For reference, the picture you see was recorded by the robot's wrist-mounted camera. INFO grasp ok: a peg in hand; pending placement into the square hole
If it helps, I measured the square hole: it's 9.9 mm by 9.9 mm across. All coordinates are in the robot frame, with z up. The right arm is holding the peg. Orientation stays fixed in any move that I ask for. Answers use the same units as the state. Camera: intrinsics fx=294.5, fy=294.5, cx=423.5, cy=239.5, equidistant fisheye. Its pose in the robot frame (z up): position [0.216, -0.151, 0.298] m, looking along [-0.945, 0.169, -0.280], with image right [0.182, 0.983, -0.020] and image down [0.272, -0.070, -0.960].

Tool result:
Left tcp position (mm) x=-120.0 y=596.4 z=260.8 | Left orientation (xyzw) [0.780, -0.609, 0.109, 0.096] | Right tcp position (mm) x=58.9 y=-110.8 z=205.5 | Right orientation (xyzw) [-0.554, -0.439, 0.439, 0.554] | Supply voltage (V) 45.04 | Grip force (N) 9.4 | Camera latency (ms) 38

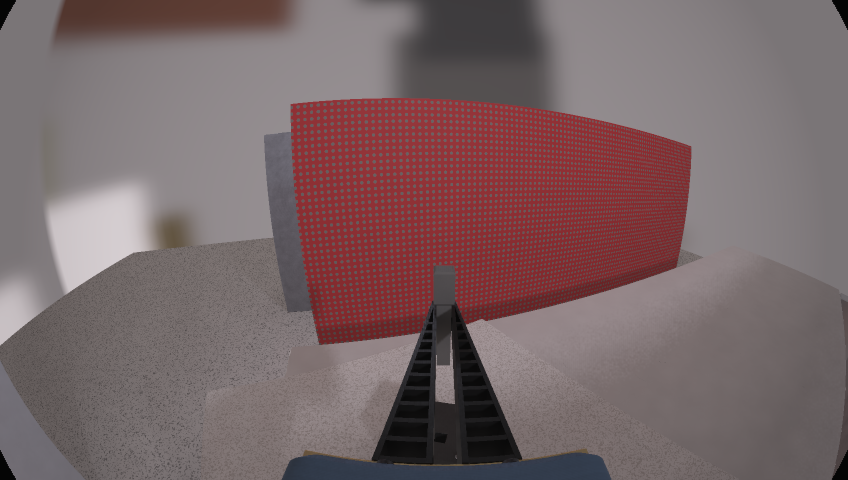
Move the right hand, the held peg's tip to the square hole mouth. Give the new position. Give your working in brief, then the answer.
Now at x=58.9 y=-110.8 z=205.5
Move by x=7.7 y=-2.9 z=-78.1
x: 58.9 + 7.7 = 66.6
y: -110.8 - 2.9 = -113.7
z: 205.5 - 78.1 = 127.4
Final answer: x=66.6 y=-113.7 z=127.4
